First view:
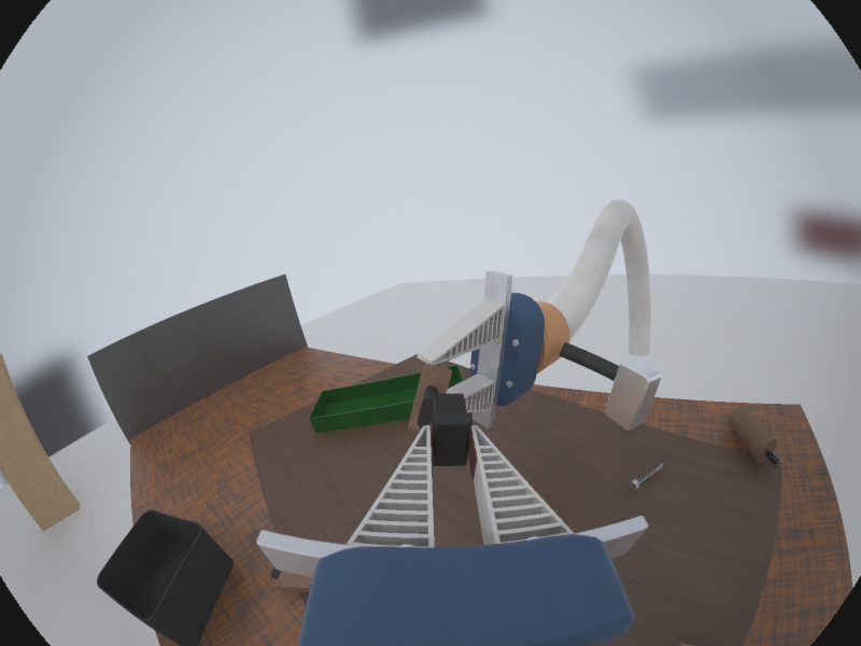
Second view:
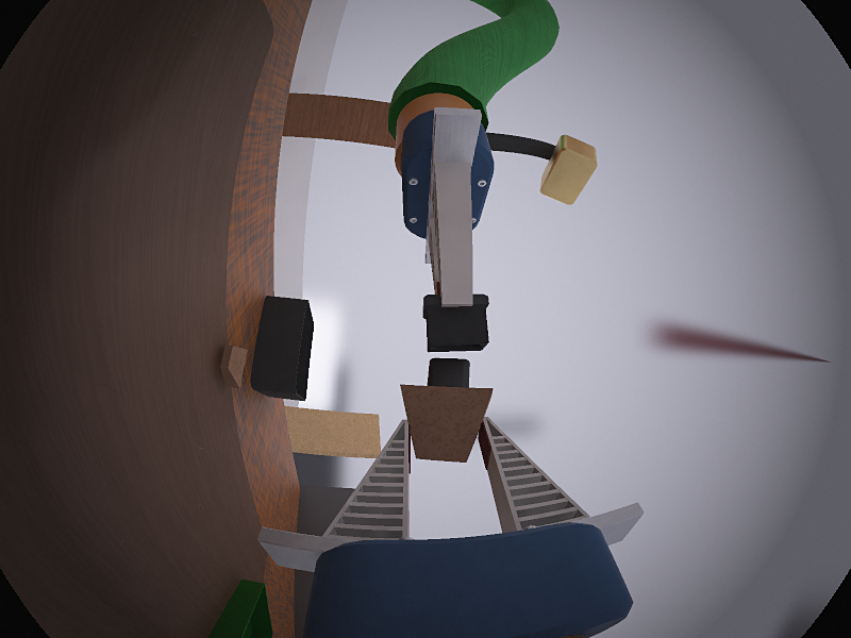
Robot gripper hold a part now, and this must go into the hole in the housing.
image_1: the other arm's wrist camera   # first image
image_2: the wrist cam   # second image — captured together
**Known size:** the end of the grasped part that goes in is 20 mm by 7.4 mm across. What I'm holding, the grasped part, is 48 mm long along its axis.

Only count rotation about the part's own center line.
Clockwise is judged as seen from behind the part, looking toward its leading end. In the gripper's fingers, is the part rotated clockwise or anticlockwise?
anticlockwise
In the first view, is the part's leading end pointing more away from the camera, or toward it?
toward
